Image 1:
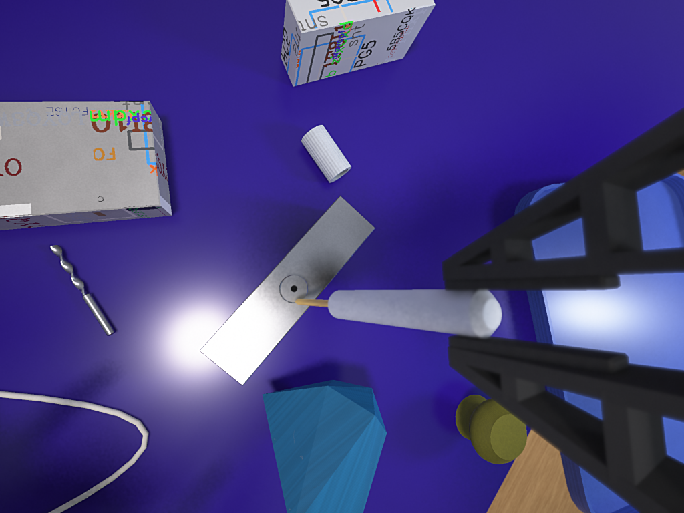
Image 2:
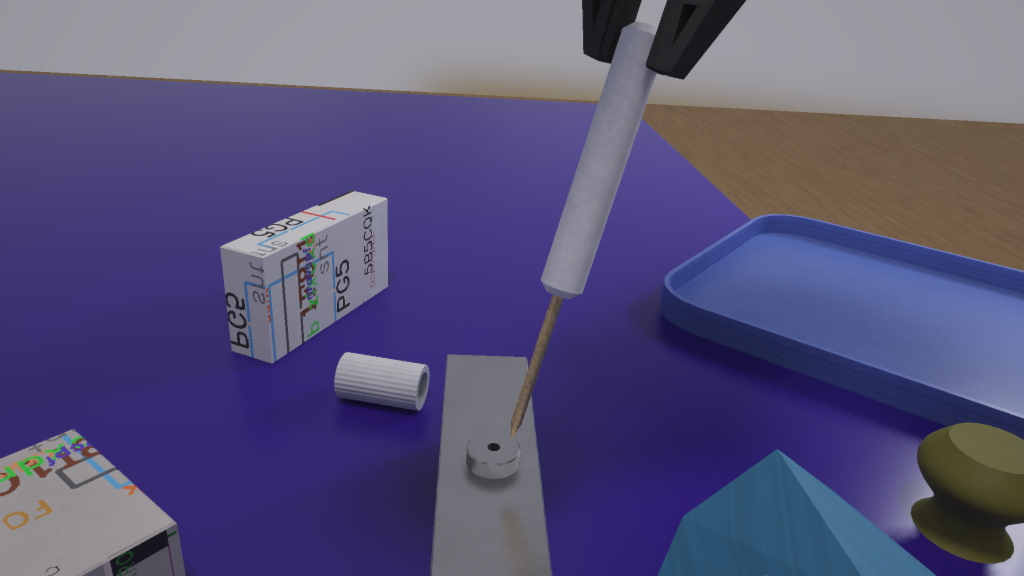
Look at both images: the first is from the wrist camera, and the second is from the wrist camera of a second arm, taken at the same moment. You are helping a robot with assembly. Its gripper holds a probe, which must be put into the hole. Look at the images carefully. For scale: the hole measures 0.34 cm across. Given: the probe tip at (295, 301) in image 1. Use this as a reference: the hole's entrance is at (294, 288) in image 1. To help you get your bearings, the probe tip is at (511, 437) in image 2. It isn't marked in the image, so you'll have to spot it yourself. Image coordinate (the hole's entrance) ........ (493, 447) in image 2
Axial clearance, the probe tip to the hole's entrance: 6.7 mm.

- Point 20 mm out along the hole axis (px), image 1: (298, 287)
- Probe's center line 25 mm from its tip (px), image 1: (320, 303)
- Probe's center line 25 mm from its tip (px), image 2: (541, 346)
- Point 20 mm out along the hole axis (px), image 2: (498, 381)
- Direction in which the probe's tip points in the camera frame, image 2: [-0.30, 0.93, 0.21]
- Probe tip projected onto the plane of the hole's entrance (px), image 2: (509, 459)
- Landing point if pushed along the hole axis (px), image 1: (293, 301)
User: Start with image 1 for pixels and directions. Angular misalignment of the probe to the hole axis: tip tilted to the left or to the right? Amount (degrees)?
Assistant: 18 degrees left
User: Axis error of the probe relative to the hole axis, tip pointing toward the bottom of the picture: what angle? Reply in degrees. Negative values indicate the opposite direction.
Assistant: -1
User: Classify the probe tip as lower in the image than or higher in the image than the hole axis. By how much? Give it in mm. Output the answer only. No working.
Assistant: 6.2 mm lower
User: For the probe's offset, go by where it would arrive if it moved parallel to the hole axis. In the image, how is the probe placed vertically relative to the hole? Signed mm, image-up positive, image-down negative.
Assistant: -6.2 mm
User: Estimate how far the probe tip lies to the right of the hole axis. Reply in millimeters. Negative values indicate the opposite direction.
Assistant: -0.1
